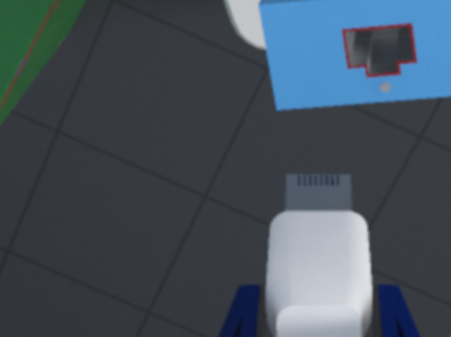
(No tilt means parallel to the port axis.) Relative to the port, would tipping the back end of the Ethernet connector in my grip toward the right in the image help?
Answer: No
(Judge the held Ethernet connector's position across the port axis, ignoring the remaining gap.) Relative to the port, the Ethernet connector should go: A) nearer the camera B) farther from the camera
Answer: A
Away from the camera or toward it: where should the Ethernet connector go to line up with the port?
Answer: Toward it
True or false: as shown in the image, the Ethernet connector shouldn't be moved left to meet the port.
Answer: True
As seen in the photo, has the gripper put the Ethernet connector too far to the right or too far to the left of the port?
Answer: It has put it too far to the left.
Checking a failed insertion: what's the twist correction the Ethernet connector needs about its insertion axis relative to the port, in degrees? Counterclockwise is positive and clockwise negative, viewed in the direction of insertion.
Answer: 8°
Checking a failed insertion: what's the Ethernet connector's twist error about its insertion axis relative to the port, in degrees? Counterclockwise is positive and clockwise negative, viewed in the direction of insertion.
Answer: -8°
